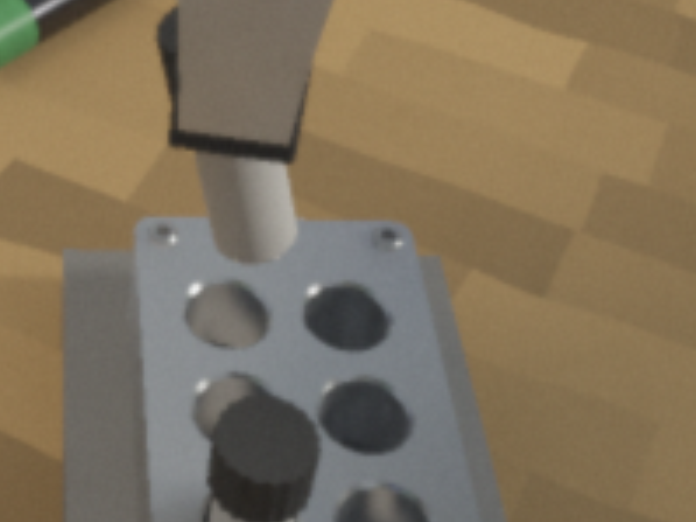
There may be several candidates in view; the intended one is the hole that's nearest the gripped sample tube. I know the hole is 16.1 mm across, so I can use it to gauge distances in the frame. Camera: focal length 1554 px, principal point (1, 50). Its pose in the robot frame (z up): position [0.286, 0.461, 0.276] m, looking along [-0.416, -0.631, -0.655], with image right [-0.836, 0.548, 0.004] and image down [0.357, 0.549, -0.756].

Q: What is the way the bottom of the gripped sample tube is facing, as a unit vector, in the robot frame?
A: [-0.14, 0.24, -0.96]

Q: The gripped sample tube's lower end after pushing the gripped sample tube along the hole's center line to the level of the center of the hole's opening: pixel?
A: (230, 396)

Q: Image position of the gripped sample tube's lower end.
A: (255, 238)

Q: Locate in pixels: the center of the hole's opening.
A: (238, 411)

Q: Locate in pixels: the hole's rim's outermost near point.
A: (232, 447)

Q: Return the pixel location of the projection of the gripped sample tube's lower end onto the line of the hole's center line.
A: (265, 253)

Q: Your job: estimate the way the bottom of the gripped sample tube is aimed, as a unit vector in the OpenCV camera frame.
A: [0.24, 0.81, 0.54]

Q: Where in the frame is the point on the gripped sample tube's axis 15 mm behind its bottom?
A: (241, 169)

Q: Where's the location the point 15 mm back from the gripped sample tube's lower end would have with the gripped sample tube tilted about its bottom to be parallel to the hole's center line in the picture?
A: (266, 175)

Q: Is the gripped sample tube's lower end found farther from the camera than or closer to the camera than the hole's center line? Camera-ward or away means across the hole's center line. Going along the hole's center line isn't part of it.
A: farther

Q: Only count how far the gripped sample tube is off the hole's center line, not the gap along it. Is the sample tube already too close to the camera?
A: No

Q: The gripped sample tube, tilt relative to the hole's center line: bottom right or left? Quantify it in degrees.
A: right, 16°

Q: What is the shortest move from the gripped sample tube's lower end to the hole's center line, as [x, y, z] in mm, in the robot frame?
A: [0.9, 3.4, 0.0]

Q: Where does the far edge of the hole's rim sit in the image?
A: (244, 376)
